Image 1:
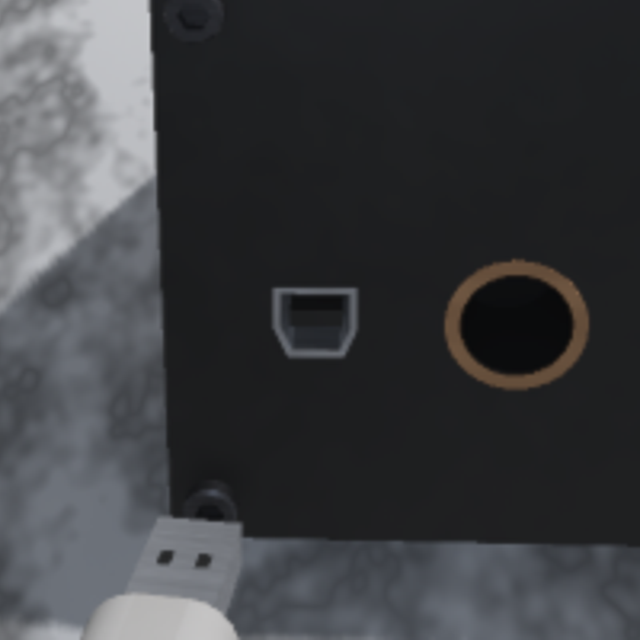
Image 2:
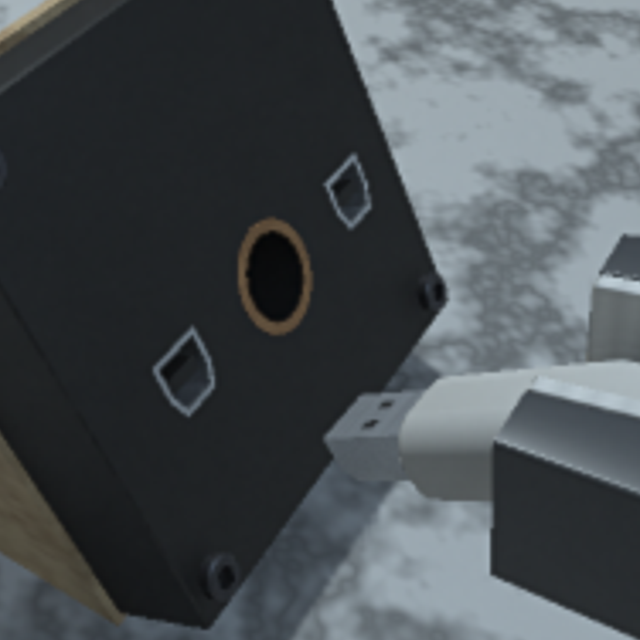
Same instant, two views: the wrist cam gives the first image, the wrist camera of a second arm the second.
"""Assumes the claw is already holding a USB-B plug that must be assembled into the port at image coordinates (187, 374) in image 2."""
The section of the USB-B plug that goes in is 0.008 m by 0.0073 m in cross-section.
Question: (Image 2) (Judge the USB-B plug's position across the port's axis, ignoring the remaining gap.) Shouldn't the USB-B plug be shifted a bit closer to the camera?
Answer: No
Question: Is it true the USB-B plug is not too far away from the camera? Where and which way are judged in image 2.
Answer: Yes
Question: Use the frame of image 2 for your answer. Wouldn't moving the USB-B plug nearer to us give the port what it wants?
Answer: No
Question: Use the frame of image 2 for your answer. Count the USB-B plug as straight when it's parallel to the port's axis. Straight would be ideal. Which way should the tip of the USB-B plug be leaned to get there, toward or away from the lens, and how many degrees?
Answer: Toward the lens, 9°
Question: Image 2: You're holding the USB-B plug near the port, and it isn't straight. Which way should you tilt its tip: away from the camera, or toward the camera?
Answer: toward
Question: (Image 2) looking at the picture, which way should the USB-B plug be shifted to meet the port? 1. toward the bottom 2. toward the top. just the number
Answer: 2
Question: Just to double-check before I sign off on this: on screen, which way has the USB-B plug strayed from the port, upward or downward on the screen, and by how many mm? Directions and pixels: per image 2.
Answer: Downward, 8.4 mm
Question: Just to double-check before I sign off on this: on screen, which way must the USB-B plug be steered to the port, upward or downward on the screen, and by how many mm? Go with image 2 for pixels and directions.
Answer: Upward, 8.4 mm
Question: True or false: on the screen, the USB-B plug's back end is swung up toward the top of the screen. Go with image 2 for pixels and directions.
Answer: True
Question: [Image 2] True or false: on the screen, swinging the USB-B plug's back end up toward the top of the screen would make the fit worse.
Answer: True
